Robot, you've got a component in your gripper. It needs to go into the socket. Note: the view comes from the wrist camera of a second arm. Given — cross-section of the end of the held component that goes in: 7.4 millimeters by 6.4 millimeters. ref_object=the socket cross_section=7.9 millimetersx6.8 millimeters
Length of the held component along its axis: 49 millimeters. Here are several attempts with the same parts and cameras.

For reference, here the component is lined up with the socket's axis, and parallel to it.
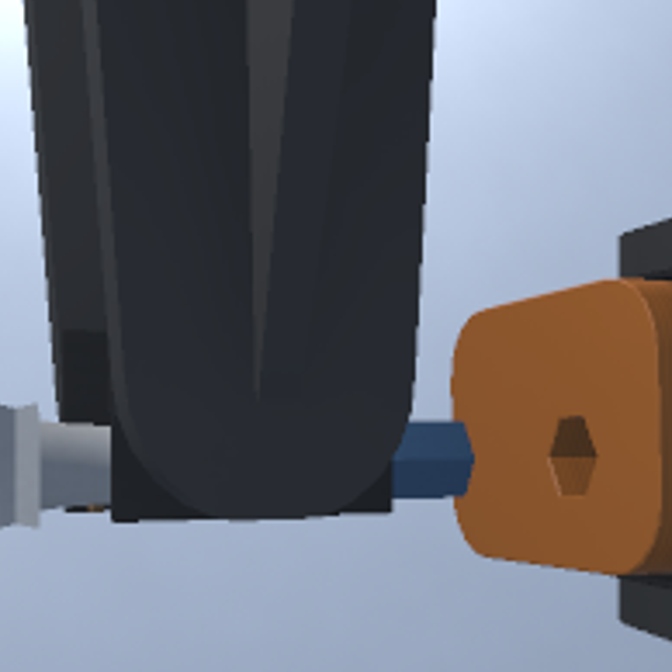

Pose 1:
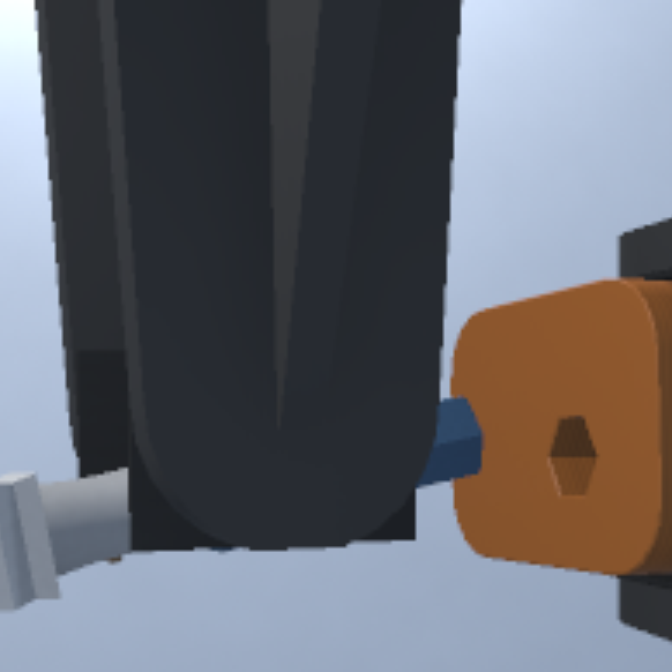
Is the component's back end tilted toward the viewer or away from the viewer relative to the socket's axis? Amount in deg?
0°
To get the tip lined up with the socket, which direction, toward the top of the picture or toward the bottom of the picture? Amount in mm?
Down, 2 mm
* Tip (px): [463, 435]
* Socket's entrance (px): [571, 457]
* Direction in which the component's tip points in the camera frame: [0.91, -0.19, 0.38]

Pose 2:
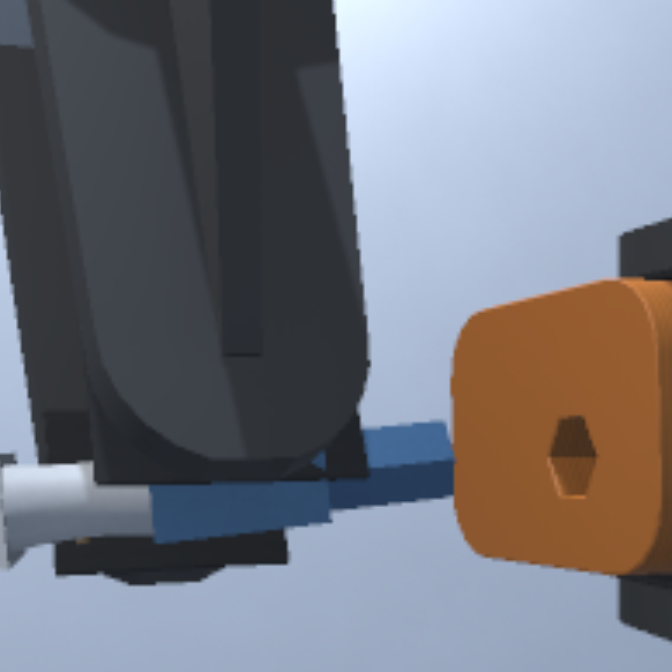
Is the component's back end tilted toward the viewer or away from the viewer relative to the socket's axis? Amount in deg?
Away, 12°
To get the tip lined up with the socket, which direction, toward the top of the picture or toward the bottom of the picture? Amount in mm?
0 mm
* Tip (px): [444, 458]
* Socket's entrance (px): [571, 457]
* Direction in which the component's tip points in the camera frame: [0.98, -0.10, 0.18]

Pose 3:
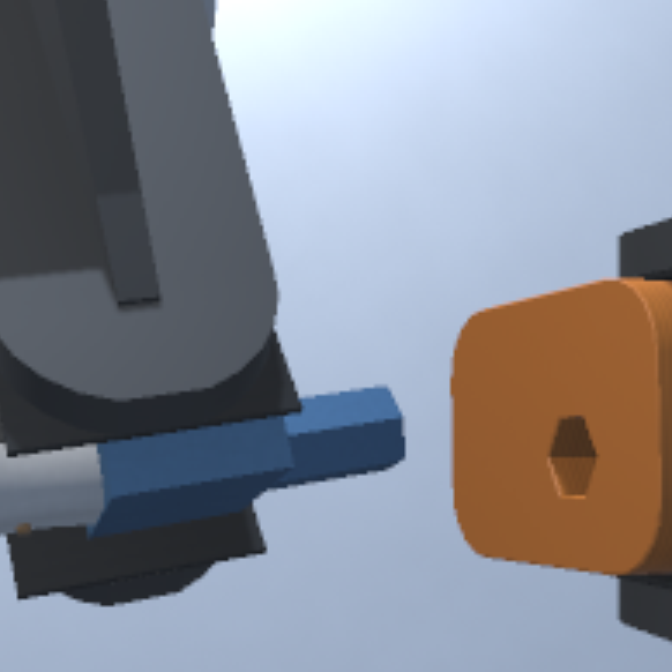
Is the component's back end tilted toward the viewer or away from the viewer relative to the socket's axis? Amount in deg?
Away, 3°
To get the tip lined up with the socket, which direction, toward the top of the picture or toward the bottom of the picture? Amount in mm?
Down, 3 mm
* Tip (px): [390, 427]
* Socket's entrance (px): [571, 457]
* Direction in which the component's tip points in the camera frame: [0.93, -0.15, 0.33]

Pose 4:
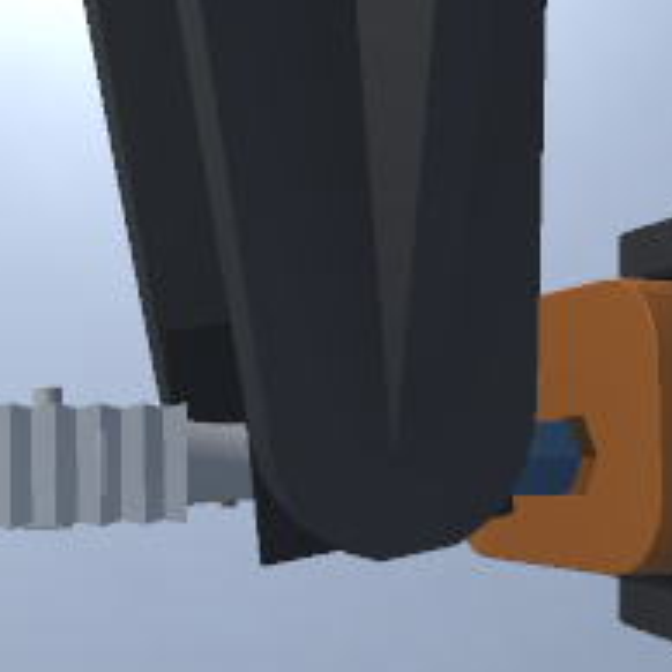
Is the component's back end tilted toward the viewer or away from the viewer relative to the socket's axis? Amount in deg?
0°
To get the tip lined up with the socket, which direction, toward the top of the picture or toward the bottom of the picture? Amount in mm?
0 mm
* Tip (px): [559, 457]
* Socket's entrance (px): [571, 457]
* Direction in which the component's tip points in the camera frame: [0.92, 0.00, 0.38]

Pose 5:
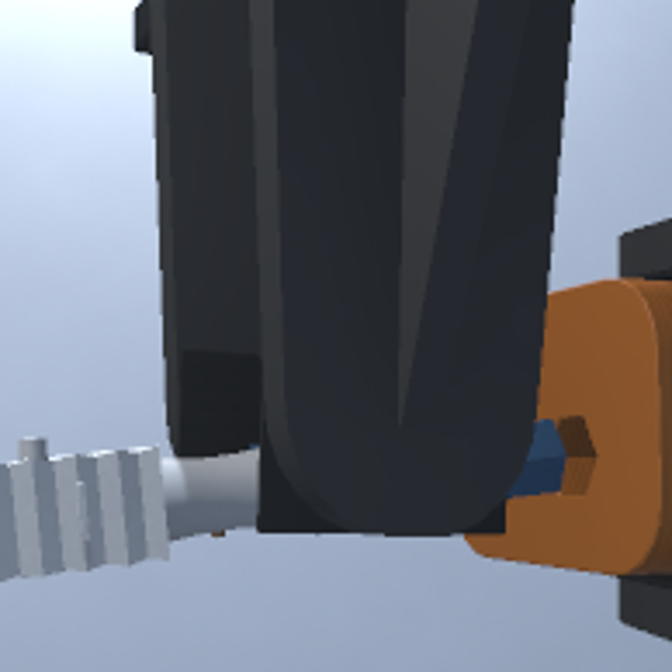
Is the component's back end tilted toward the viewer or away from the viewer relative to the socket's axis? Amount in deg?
Away, 4°
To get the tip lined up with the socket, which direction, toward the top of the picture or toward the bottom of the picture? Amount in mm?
0 mm
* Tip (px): [548, 455]
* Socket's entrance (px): [571, 457]
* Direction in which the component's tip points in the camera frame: [0.94, -0.09, 0.31]

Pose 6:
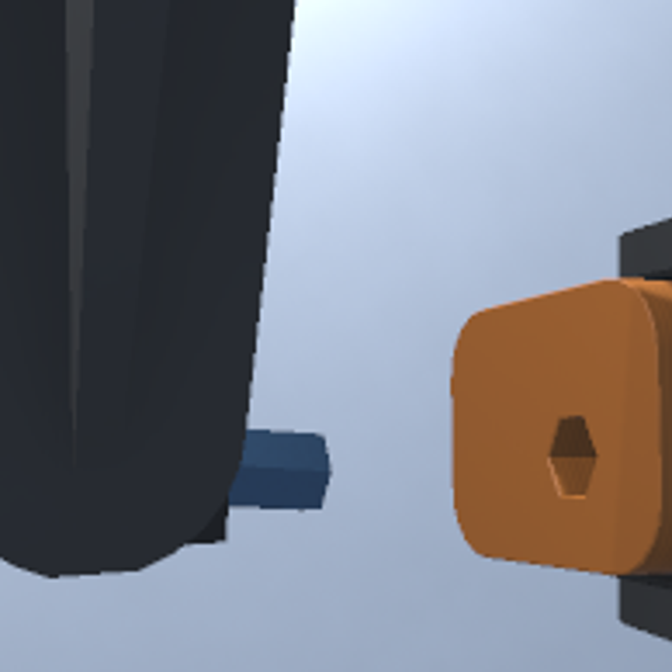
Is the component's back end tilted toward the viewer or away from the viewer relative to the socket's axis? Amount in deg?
Toward, 4°
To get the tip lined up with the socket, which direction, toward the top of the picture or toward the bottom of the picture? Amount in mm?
Up, 1 mm
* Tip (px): [314, 472]
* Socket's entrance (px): [571, 457]
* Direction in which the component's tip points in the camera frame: [0.89, 0.08, 0.45]

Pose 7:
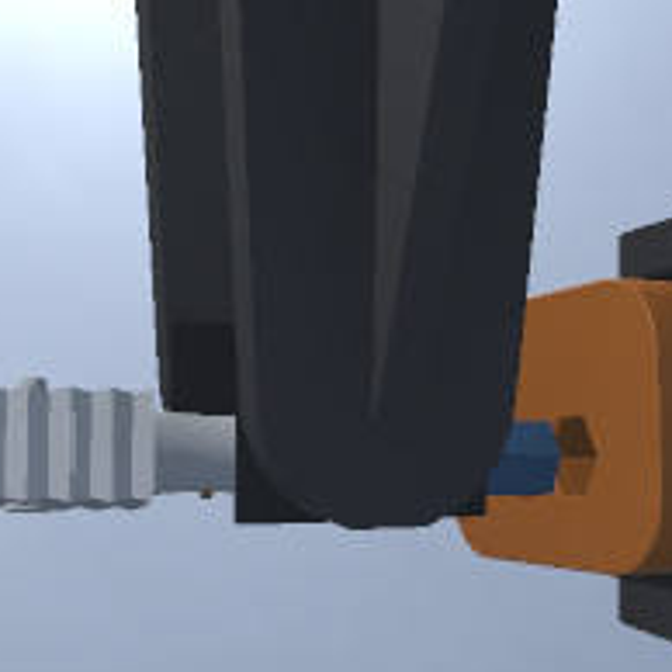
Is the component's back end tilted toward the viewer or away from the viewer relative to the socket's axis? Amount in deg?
Away, 6°
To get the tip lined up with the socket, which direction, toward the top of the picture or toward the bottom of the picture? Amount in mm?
0 mm
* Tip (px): [543, 459]
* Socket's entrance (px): [571, 457]
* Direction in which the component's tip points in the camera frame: [0.96, 0.02, 0.28]
